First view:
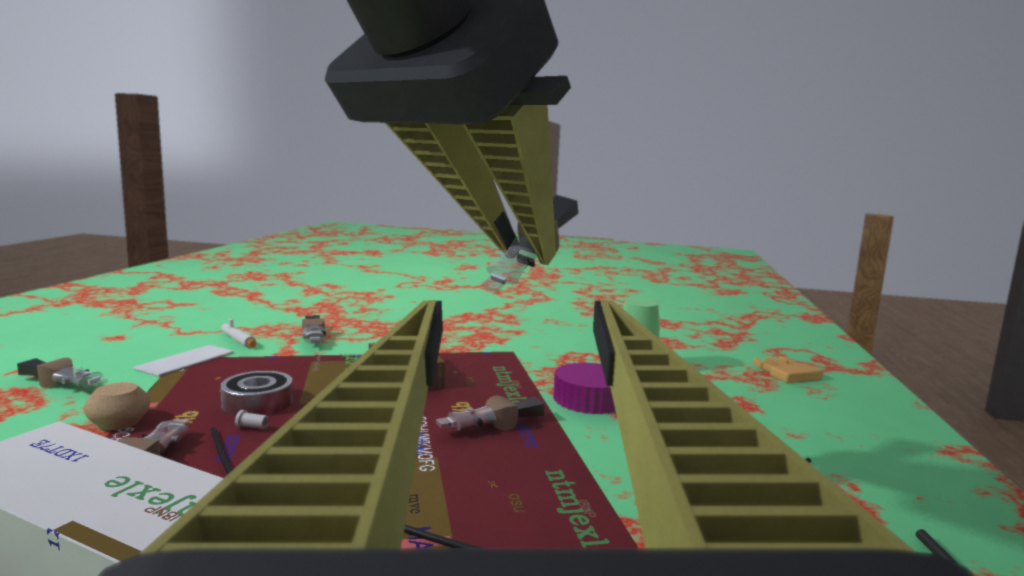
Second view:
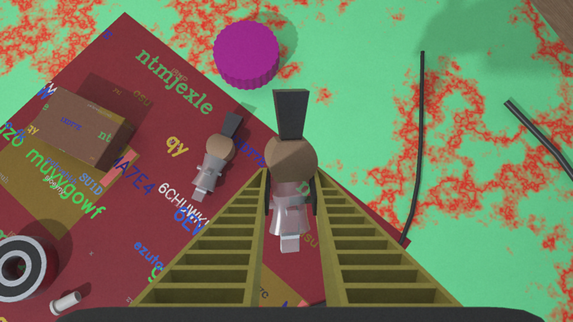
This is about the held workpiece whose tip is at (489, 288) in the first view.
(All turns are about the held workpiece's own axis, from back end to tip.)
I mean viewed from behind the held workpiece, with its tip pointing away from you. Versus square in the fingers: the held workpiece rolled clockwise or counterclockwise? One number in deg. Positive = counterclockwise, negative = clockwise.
11
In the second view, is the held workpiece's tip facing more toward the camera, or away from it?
away
